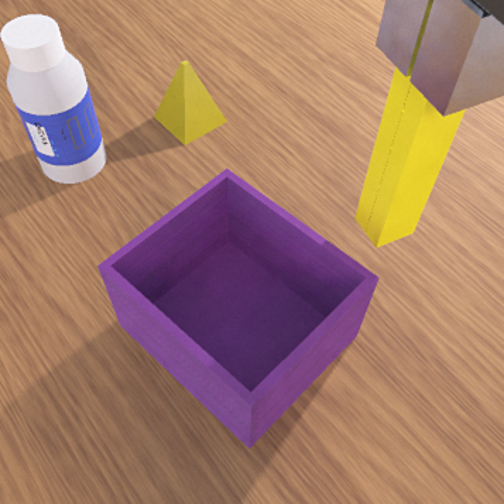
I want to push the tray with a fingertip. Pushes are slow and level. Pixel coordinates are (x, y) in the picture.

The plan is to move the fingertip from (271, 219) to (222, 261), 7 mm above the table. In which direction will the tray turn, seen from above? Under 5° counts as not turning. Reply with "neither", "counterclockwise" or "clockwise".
counterclockwise
